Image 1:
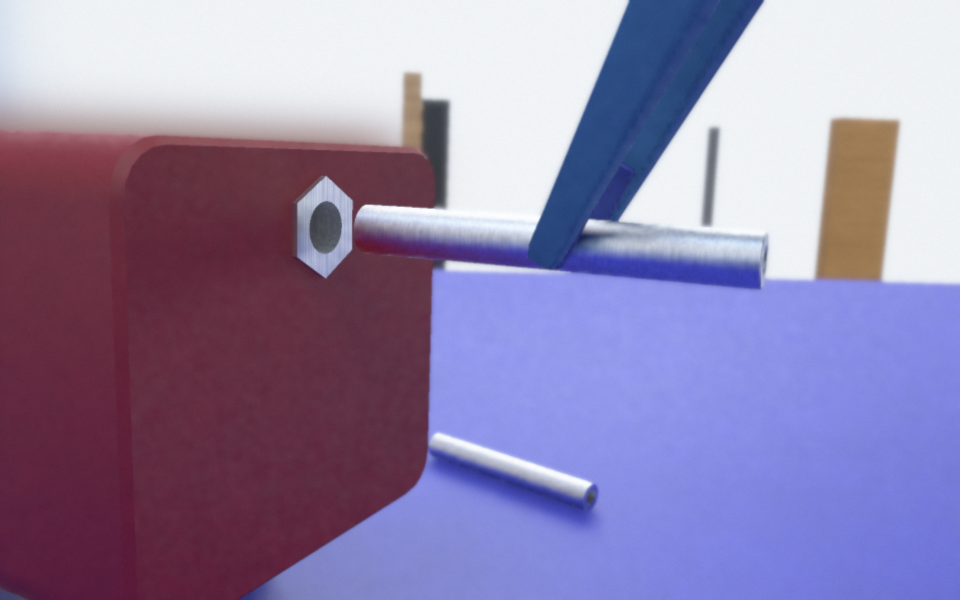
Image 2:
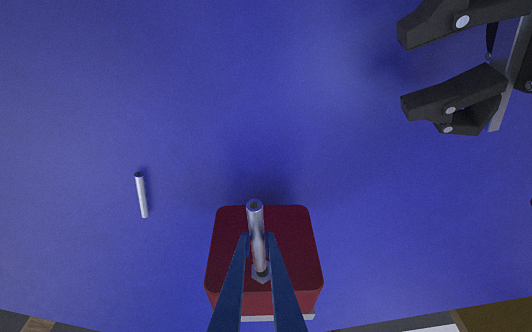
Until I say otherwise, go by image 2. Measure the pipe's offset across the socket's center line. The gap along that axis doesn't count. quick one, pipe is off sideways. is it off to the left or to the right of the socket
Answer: to the left
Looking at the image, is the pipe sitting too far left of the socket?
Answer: Yes
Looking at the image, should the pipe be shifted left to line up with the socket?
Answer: No
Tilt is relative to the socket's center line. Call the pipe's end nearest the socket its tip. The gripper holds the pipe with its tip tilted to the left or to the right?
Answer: The tip is tilted to the right.
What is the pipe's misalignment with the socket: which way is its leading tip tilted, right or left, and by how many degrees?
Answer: Right, 2 degrees
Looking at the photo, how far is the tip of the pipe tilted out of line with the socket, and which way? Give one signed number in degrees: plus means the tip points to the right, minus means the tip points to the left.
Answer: 2°
